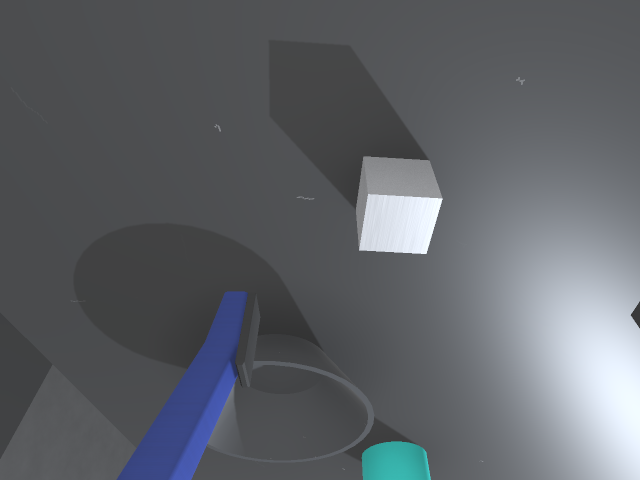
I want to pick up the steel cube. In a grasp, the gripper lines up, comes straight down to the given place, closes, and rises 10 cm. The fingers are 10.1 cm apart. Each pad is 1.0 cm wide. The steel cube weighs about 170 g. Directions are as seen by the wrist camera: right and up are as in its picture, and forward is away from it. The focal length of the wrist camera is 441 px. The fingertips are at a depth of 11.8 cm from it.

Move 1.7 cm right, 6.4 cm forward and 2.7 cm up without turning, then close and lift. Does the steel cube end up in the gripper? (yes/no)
yes

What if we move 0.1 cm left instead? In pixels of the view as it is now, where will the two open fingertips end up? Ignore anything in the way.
(255, 304) and (634, 301)

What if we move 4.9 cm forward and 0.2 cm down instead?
(276, 290) and (544, 288)

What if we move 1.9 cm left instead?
(190, 304) and (567, 301)
